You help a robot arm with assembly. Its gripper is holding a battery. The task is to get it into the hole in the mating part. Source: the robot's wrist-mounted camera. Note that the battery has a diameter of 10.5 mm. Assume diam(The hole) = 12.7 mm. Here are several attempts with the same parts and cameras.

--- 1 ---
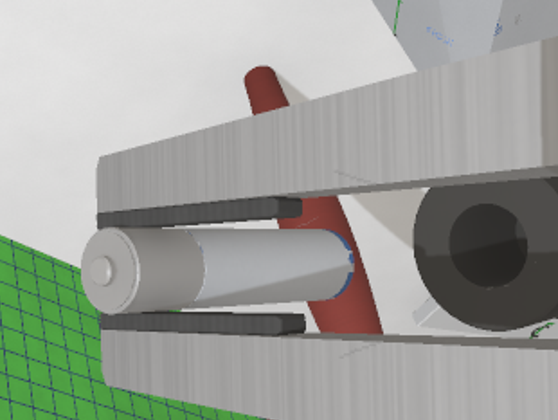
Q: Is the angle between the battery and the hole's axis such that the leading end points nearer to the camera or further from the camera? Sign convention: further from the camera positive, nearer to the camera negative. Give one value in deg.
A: 5
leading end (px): [324, 264]

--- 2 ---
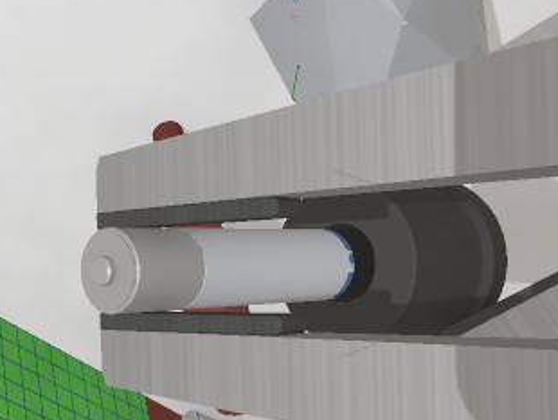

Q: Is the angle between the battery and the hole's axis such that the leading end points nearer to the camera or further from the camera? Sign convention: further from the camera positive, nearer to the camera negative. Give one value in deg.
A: 0
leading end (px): [324, 264]

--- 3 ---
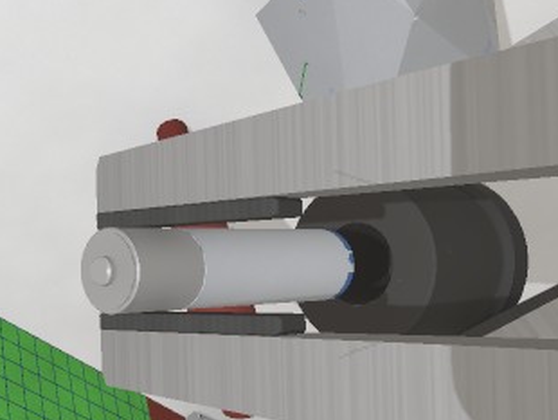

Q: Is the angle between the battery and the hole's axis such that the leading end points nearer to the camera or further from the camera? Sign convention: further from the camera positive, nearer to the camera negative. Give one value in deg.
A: 0
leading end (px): [324, 264]

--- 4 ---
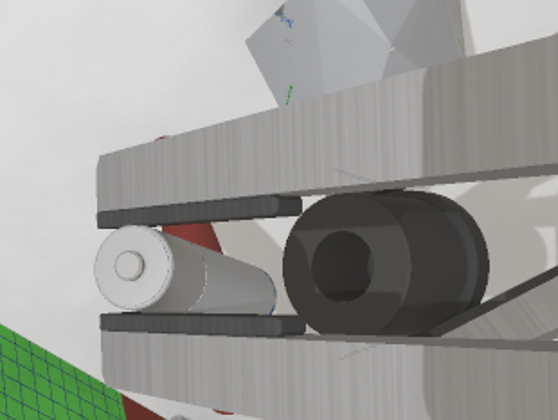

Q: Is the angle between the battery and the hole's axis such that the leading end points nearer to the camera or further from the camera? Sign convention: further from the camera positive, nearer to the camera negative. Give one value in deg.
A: 20
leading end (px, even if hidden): [244, 297]

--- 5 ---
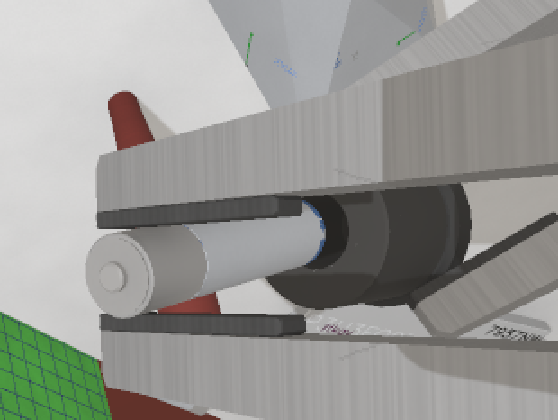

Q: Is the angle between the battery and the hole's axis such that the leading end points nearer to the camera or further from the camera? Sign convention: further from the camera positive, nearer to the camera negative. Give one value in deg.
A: 5
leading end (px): [294, 232]

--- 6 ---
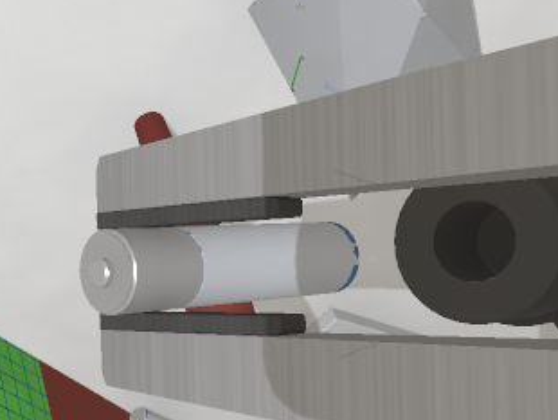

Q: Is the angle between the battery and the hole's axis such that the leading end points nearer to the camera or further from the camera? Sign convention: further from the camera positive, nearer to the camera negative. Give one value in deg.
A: -9
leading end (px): [330, 257]

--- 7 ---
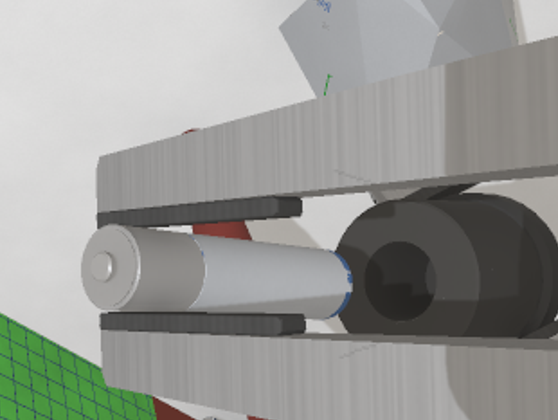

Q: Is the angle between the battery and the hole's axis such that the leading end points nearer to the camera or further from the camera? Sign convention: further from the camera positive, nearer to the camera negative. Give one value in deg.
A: 1
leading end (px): [323, 284]
